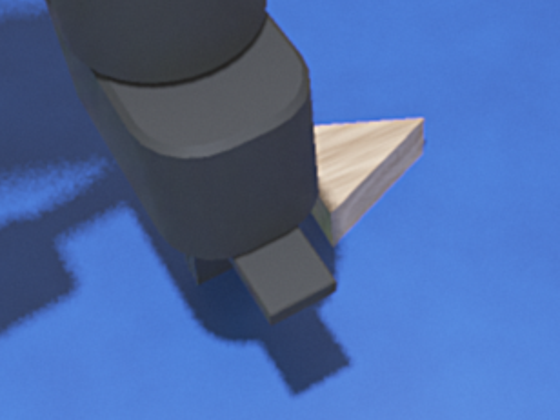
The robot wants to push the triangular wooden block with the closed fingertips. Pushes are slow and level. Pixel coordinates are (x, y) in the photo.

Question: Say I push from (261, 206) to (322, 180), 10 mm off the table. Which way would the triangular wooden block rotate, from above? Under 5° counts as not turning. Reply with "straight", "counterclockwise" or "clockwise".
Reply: straight
